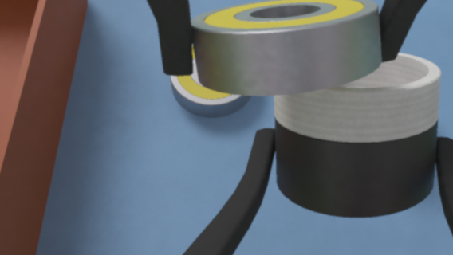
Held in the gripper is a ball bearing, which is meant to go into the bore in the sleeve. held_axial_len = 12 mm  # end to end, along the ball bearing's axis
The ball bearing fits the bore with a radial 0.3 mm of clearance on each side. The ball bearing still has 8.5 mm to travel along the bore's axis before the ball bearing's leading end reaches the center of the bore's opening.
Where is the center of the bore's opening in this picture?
[357, 67]
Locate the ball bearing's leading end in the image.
[291, 65]
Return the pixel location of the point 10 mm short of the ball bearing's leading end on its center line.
[286, 21]
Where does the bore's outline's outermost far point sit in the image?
[353, 50]
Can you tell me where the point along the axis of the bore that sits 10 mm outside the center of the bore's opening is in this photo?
[357, 32]
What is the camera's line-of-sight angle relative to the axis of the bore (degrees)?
75°
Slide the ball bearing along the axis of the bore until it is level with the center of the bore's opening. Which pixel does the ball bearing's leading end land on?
[291, 101]
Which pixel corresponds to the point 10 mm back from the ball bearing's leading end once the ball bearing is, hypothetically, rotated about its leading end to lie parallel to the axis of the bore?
[290, 21]
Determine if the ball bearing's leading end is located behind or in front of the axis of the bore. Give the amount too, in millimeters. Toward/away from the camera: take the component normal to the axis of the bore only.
in front, 31.5 mm
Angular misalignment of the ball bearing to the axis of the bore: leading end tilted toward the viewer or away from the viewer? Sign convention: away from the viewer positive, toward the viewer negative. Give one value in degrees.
1
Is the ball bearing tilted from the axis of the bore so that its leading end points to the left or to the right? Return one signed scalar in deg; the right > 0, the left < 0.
5
